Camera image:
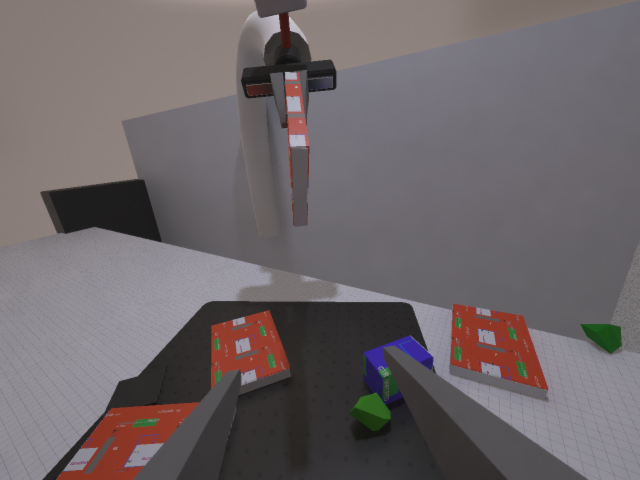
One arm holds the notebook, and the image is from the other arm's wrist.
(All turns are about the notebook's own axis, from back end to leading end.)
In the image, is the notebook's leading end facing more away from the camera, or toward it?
Toward

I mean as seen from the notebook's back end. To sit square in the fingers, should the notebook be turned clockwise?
Yes

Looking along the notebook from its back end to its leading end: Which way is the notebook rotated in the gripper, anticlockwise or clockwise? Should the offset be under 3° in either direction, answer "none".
Anticlockwise

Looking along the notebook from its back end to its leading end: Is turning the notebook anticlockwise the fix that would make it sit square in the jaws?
No
